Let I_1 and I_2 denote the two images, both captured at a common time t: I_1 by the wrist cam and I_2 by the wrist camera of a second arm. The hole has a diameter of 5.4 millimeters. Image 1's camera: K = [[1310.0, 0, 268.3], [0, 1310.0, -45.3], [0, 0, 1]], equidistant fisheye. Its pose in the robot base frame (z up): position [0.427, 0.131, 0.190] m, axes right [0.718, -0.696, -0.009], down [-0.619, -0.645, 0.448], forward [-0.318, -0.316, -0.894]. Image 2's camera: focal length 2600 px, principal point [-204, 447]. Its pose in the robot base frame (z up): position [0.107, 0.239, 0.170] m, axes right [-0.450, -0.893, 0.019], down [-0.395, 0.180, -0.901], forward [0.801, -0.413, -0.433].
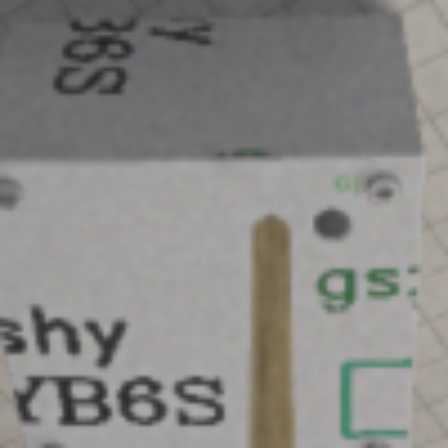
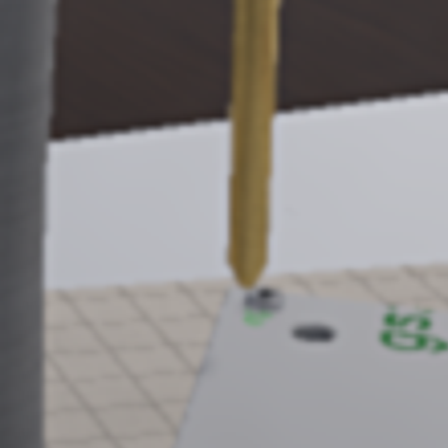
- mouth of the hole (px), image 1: [331, 225]
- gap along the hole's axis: 8.6 mm
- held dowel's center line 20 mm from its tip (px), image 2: [251, 131]
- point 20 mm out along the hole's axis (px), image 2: [329, 184]
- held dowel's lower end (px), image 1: [271, 219]
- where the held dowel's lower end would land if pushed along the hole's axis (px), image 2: [240, 349]
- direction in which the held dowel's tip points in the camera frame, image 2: [0.04, 0.91, 0.41]
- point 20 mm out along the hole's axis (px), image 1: [336, 318]
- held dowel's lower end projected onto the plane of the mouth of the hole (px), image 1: [271, 182]
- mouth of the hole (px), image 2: [312, 332]
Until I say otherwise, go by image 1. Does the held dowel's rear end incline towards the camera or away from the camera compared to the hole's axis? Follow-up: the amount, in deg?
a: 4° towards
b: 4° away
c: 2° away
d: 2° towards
a
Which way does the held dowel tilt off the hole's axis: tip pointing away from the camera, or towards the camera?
away
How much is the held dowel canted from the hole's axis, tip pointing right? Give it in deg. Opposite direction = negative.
-1
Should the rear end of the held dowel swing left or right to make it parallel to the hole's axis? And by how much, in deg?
1° left
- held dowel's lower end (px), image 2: [246, 286]
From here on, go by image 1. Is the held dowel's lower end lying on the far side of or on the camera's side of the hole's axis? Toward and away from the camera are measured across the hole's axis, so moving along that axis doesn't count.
camera's side
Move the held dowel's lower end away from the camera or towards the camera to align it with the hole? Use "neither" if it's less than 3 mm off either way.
away
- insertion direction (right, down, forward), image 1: [0.01, -0.45, 0.89]
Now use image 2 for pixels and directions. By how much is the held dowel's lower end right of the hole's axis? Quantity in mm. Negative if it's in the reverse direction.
-8.7
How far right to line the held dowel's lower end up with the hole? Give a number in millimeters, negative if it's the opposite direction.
+8.7
